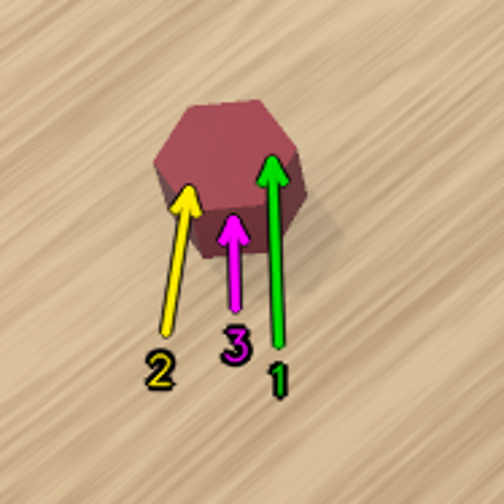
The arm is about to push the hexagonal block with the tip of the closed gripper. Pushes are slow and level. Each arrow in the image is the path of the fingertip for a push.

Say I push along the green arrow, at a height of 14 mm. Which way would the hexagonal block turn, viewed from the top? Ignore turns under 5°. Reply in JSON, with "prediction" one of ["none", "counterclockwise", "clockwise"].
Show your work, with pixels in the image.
The push goes from (278, 344) to (272, 160).
In the image, it goes mostly up.
The center of mass is at (231, 179).
The push's line passes right of the center of mass.
Pushing up, right of the center of mass, turns it counterclockwise.
Answer: {"prediction": "counterclockwise"}
